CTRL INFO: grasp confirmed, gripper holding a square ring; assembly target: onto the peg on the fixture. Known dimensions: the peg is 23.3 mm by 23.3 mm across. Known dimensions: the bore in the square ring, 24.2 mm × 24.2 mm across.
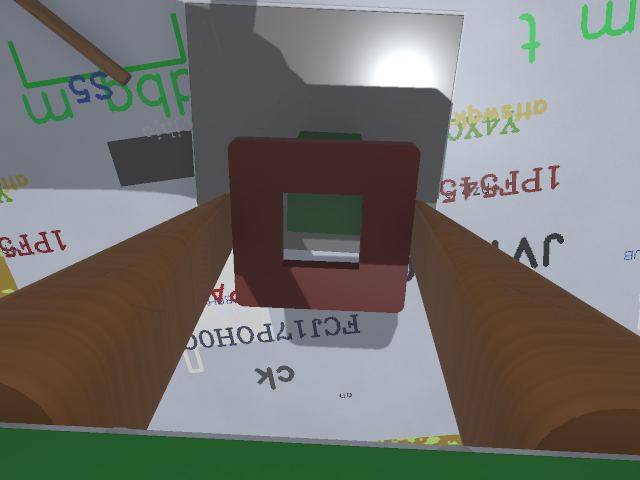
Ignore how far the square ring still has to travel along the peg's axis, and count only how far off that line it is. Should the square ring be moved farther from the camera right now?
No

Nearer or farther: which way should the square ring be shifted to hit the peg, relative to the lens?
Nearer
